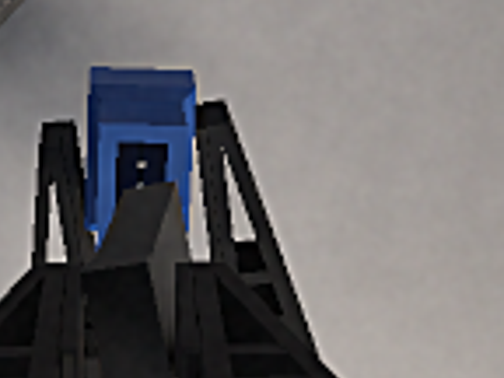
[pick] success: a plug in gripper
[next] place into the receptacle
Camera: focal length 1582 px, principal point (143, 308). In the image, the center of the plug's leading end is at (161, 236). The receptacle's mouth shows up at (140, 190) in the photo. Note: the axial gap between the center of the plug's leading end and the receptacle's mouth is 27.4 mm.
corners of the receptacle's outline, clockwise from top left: (116, 141), (168, 143), (163, 239), (113, 237)
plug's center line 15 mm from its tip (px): (143, 290)
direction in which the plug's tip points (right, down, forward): [0.11, -0.36, 0.93]
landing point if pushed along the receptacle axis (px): (155, 159)

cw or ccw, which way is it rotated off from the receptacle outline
ccw

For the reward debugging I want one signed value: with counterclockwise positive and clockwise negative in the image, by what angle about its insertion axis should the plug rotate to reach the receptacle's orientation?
-14°

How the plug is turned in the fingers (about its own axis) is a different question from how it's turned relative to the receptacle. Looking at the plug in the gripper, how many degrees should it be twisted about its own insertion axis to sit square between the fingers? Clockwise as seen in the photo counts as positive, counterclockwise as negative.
11°

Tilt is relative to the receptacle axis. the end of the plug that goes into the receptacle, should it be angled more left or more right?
left

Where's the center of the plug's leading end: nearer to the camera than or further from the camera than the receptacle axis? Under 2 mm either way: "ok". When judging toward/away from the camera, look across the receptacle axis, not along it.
nearer
